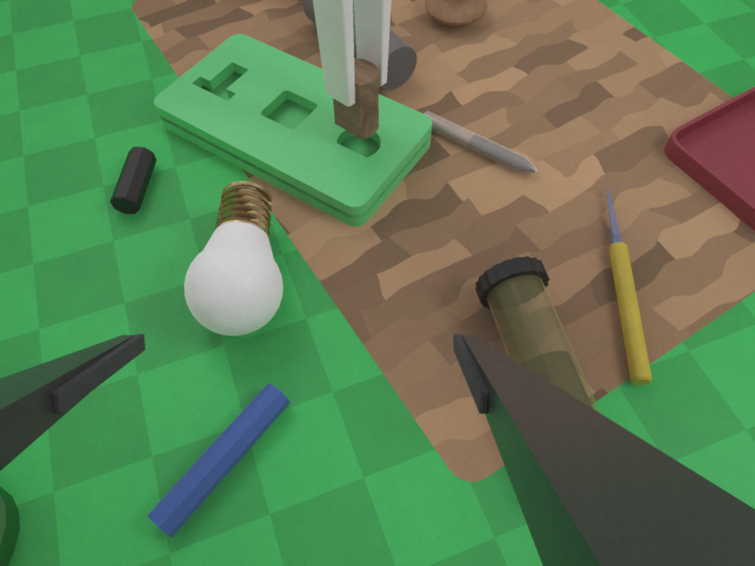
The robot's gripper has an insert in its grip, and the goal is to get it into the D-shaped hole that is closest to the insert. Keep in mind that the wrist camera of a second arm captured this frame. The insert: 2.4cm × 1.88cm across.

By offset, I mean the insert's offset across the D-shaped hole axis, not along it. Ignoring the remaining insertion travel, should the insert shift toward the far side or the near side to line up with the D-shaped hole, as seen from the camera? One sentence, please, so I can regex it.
It should shift toward the near side.
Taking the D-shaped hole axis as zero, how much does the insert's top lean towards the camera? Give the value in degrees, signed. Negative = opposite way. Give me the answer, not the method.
-6
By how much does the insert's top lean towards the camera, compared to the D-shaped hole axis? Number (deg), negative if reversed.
-6
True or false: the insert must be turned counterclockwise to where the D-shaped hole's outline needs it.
True
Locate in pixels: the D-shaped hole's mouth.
(358, 142)
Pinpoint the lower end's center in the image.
(356, 125)
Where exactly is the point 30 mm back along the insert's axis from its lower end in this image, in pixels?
(354, 76)
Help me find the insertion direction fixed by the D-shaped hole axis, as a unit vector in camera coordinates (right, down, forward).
[0.00, 0.53, 0.85]
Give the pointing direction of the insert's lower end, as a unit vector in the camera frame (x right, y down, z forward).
[0.00, 0.61, 0.79]
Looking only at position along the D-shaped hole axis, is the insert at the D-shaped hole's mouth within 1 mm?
No
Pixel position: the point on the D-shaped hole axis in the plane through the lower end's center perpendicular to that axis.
(358, 129)
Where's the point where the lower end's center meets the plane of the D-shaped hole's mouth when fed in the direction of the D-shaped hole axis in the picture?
(357, 138)
